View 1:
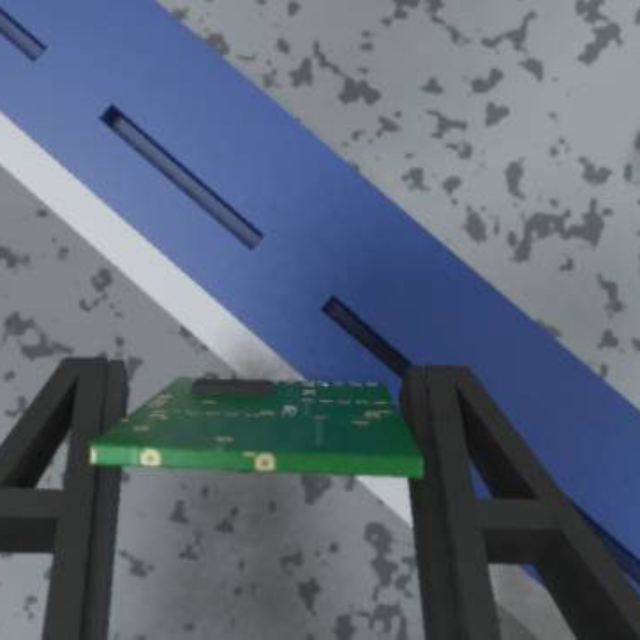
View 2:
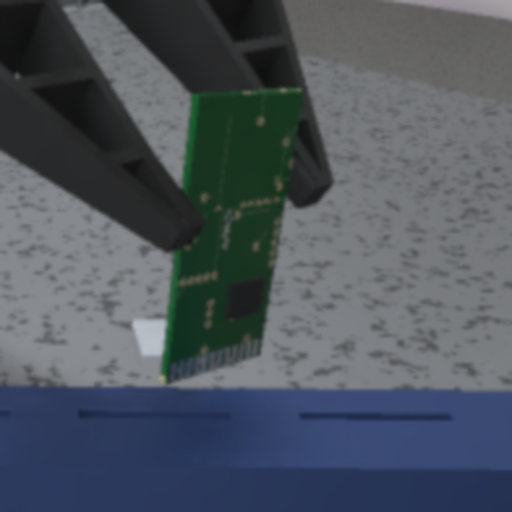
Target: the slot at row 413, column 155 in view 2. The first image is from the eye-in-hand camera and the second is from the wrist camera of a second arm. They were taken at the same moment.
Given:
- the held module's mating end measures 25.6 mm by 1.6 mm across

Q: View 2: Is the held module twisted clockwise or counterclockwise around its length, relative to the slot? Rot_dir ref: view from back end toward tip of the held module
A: counterclockwise
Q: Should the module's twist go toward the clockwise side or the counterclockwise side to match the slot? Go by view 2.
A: clockwise
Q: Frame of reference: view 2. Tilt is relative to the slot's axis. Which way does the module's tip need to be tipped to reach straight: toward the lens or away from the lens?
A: Away from the lens, by 6°.
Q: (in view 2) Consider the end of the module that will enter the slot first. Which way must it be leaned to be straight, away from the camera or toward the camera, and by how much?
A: Away from the camera, 6°
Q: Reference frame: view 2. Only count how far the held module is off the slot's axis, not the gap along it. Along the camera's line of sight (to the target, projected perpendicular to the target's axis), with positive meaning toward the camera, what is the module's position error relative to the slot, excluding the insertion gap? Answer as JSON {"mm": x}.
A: {"mm": -13.2}
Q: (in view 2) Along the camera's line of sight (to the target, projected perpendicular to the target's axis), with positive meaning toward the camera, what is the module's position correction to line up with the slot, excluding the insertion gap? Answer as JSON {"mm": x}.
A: {"mm": 13.2}
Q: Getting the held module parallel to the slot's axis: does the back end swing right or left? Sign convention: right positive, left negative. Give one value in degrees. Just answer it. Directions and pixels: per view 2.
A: -2
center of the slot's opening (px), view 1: [405, 370]
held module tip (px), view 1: [280, 386]
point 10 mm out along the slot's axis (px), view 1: [421, 376]
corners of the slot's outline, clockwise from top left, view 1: [332, 295], [491, 432], [479, 447], [320, 309]
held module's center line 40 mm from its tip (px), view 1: [260, 441]
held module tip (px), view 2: [211, 369]
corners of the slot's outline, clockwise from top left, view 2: [80, 409], [230, 410], [232, 418], [80, 416]
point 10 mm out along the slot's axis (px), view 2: [158, 363]
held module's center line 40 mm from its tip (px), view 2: [242, 147]
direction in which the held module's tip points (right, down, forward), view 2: [-0.06, 0.90, 0.43]
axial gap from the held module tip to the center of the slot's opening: 2.4 mm
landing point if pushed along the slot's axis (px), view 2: [210, 380]
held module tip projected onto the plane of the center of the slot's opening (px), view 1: [279, 384]
